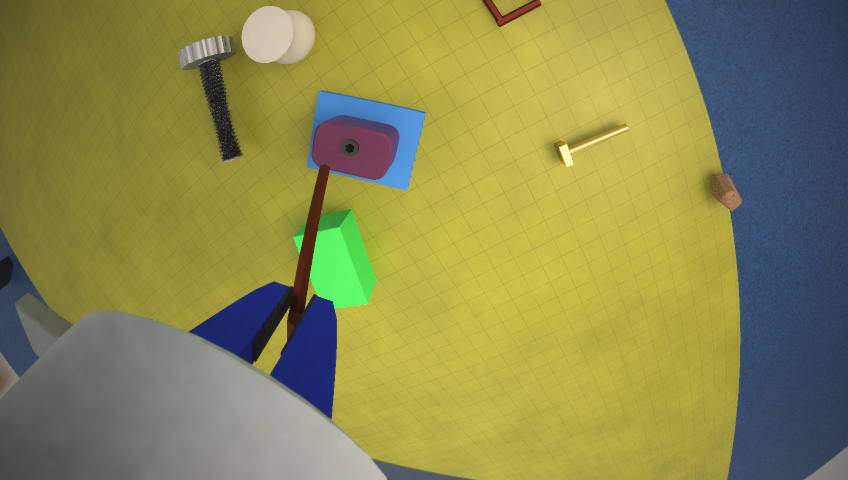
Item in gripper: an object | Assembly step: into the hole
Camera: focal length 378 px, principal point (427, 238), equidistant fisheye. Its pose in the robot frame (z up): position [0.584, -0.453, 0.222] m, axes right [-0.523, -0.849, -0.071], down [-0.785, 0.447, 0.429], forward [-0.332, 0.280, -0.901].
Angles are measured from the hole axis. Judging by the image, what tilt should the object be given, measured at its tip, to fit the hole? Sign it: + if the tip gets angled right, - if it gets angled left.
8.4°
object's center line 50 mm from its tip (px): (307, 252)
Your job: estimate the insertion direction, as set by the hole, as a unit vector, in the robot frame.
[0.00, 0.00, -1.00]
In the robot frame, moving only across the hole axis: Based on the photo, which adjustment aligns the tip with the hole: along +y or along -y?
+y
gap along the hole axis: 44.8 mm
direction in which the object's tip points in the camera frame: [-0.08, -0.70, 0.71]
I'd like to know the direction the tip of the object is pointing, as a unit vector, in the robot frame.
[0.36, -0.05, -0.93]
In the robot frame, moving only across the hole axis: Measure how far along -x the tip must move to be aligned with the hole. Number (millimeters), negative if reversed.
0.0
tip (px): (324, 168)
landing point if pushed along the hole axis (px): (351, 147)
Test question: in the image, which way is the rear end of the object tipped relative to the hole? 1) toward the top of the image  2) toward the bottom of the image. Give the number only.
2
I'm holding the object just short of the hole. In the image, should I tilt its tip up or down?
Down
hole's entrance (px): (349, 148)
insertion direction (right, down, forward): [0.07, -0.43, 0.90]
